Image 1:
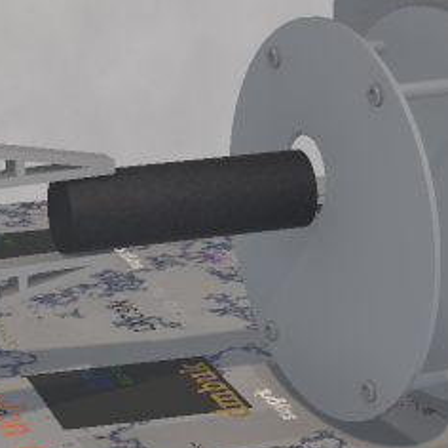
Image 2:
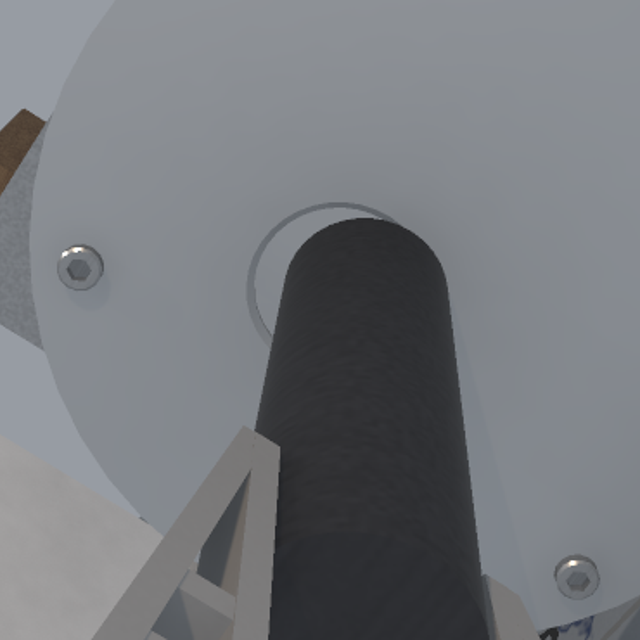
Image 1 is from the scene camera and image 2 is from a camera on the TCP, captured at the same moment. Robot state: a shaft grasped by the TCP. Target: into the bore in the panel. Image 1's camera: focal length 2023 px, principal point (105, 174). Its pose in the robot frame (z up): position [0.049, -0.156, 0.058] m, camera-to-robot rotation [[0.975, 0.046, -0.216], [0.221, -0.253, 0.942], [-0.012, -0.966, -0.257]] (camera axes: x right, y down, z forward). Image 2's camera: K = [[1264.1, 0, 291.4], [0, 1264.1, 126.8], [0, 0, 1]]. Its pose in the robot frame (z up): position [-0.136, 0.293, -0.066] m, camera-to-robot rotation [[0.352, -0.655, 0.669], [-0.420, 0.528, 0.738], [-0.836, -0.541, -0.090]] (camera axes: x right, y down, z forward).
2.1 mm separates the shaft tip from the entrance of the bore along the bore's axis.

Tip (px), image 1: (300, 188)
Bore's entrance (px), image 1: (303, 175)
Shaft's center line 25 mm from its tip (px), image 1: (225, 196)
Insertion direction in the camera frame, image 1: [0.91, -0.12, 0.39]
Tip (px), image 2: (365, 295)
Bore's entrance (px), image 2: (338, 291)
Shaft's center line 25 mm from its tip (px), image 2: (362, 374)
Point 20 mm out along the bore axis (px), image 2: (340, 342)
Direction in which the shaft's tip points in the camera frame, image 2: [0.07, -0.27, 0.96]
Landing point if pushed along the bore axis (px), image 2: (364, 290)
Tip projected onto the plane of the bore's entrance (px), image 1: (306, 187)
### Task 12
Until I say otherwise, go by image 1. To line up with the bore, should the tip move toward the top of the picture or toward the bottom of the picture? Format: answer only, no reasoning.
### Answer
Up
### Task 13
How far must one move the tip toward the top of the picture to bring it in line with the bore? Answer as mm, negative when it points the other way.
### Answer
3.6
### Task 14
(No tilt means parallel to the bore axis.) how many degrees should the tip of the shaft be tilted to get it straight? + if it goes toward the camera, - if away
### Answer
-4°
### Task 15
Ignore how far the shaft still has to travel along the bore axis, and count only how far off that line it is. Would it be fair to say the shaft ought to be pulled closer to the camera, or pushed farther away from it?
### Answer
pushed
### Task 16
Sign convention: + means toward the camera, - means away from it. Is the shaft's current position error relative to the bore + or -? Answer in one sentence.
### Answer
The error is +.
